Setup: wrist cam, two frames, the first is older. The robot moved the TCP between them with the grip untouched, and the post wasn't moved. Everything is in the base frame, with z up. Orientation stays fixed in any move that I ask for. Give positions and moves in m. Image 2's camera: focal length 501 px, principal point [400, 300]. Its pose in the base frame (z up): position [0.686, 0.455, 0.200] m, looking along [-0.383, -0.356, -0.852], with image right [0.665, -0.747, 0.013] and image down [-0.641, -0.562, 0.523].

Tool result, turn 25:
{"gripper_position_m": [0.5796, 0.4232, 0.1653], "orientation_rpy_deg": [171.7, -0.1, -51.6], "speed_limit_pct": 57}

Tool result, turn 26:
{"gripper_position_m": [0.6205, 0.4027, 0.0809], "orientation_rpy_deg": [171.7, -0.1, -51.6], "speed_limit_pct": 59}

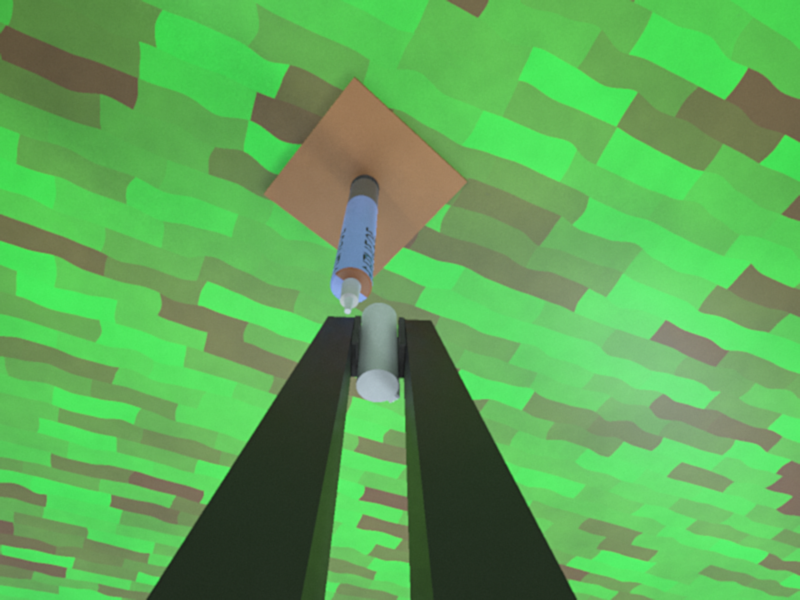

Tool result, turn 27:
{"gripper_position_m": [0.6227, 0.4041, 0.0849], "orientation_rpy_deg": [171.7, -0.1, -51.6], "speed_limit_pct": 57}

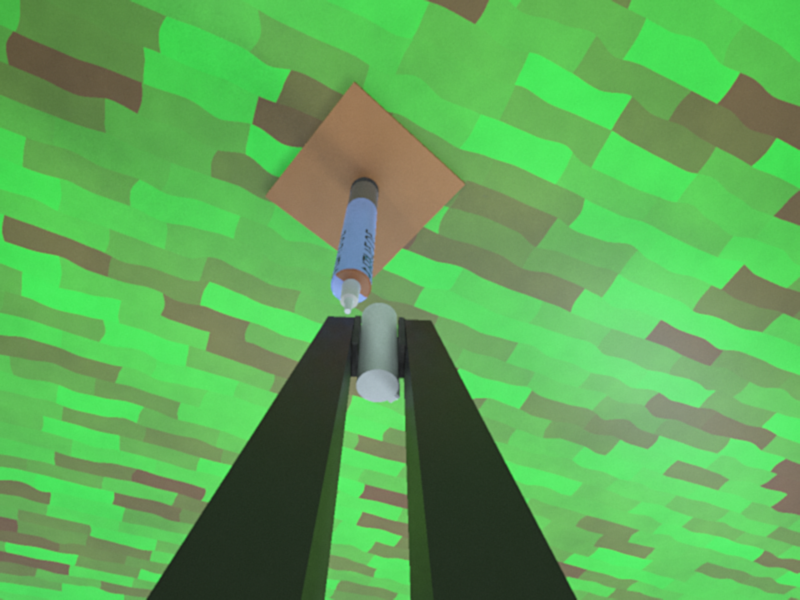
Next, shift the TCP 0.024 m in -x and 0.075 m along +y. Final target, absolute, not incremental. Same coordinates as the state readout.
[0.5987, 0.4791, 0.0849]
